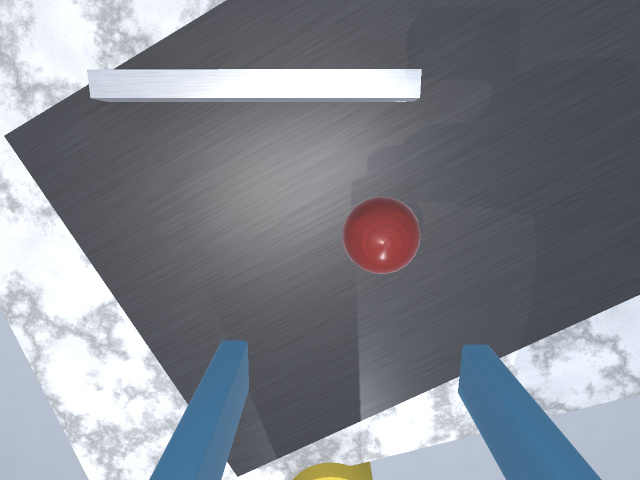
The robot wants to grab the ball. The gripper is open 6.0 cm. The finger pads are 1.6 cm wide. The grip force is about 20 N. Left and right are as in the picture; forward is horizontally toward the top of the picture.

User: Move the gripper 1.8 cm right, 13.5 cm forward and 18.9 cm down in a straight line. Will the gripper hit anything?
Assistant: No.
